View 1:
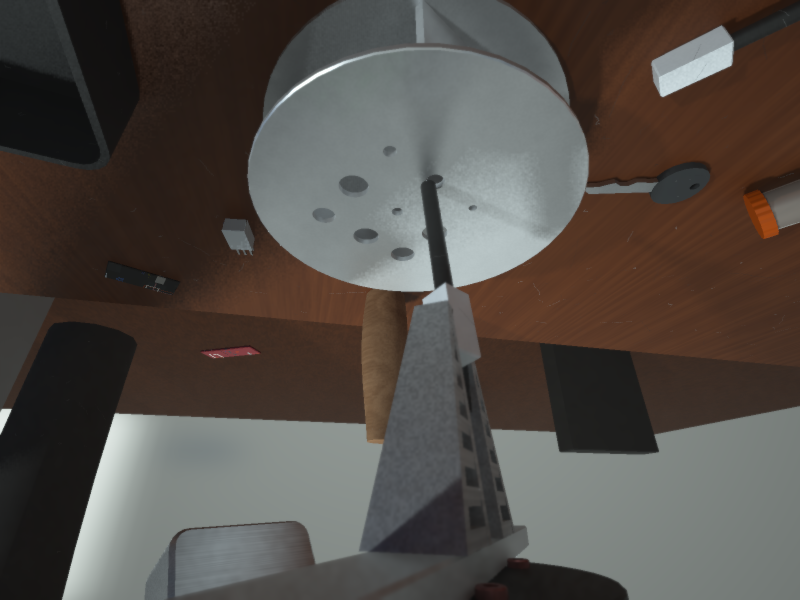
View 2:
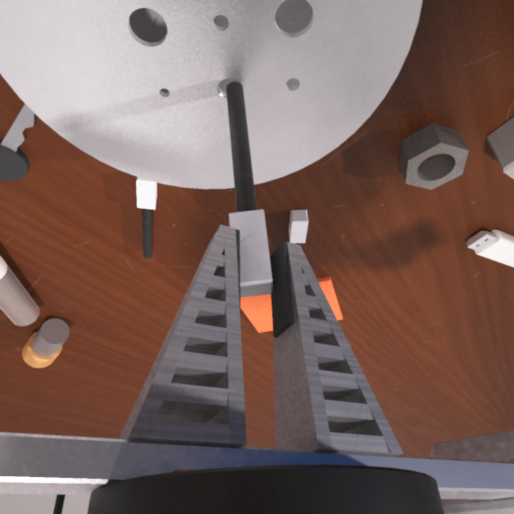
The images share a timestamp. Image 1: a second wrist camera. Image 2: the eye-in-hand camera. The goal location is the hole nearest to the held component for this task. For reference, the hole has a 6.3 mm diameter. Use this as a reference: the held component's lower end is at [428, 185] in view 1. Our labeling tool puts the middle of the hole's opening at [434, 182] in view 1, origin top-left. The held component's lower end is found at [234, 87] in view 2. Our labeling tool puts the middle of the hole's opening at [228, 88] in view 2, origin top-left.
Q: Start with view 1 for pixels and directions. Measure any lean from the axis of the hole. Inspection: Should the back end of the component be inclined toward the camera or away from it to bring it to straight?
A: The back end should be inclined 8° away from the camera.
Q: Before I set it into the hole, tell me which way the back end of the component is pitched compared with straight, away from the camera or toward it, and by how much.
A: Toward the camera by 8°
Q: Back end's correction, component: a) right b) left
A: b
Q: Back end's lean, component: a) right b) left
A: a
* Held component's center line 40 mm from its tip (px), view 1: [441, 273]
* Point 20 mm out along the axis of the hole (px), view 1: [437, 227]
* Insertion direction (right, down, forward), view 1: [0.00, -0.88, 0.47]
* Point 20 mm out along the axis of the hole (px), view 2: [228, 130]
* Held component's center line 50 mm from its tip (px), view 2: [248, 226]
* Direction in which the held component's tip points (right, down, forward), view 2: [-0.09, -0.89, 0.44]
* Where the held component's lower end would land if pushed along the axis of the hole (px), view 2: [234, 84]
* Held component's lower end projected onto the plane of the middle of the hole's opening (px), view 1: [427, 181]
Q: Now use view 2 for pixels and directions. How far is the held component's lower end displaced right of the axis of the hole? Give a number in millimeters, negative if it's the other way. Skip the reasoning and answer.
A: 1.9
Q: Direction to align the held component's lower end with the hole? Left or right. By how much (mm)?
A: Left, 1.9 mm
